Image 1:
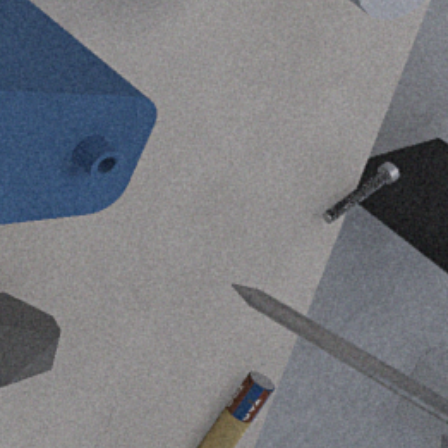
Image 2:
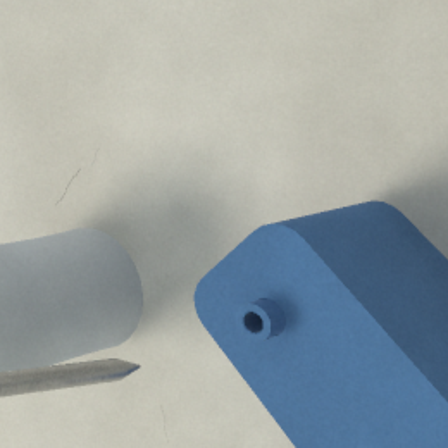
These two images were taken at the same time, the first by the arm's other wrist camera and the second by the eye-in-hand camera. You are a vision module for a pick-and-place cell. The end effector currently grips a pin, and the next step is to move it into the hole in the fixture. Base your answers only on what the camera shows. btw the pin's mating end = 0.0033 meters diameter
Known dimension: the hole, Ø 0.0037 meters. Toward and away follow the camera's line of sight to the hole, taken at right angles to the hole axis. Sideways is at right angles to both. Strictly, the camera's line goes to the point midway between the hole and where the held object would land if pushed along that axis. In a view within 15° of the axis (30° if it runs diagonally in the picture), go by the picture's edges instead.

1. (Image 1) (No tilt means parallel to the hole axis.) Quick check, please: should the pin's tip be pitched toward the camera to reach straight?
No
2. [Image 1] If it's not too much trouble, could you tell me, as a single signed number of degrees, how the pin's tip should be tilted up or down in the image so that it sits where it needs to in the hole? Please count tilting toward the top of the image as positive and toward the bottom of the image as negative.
+10°
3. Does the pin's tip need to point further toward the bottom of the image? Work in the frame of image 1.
No
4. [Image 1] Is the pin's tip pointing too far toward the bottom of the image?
Yes
